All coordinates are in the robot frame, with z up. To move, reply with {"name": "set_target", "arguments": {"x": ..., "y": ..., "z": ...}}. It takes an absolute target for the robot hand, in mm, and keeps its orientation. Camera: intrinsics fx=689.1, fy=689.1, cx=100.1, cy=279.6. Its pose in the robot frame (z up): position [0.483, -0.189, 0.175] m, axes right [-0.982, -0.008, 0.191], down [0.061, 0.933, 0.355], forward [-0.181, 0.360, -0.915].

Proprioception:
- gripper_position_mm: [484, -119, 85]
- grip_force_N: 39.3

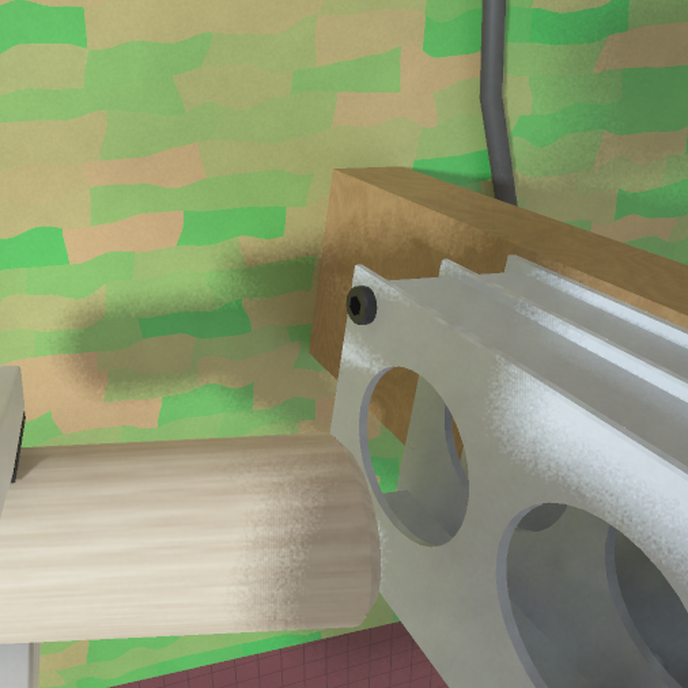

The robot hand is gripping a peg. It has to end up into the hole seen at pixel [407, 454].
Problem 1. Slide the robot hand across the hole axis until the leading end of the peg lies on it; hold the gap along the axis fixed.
{"name": "set_target", "arguments": {"x": 484, "y": -119, "z": 71}}
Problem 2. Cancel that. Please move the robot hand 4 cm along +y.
{"name": "set_target", "arguments": {"x": 484, "y": -79, "z": 85}}
